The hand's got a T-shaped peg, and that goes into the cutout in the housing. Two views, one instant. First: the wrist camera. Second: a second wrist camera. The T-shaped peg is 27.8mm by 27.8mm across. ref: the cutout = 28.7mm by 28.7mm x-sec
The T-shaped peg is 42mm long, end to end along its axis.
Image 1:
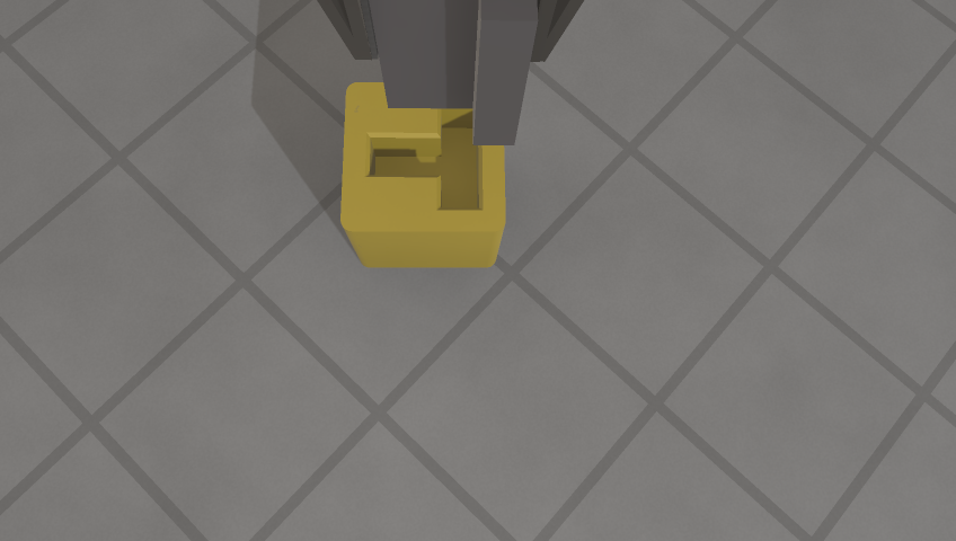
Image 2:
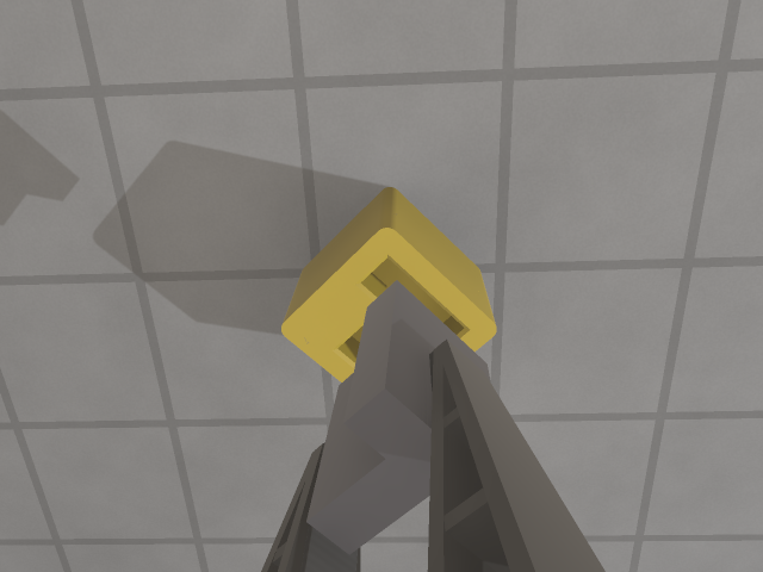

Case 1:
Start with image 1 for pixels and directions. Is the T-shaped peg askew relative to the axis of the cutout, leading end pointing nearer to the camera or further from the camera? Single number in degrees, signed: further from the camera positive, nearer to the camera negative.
-3
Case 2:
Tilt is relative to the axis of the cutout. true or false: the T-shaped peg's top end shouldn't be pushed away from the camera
true
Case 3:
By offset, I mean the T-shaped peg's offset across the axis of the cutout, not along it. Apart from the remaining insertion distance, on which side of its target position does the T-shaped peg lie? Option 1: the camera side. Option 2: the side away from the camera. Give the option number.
2
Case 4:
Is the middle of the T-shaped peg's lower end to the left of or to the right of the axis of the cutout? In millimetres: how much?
7.2 mm right
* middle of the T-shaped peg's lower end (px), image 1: [450, 89]
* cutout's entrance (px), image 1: [424, 154]
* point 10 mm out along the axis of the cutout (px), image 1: [422, 138]
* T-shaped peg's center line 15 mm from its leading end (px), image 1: [450, 48]
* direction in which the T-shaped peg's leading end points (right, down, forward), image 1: [-0.03, 0.29, 0.96]
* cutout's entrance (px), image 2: [388, 329]
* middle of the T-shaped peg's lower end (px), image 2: [397, 362]
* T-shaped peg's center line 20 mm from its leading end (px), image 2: [392, 415]
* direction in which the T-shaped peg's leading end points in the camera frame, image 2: [0.06, -0.39, 0.92]
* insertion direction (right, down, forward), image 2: [0.03, -0.42, 0.91]
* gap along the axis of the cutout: 27.9 mm
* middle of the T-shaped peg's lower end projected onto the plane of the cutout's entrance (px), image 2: [398, 305]
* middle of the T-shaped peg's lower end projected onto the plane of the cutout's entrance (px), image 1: [450, 143]
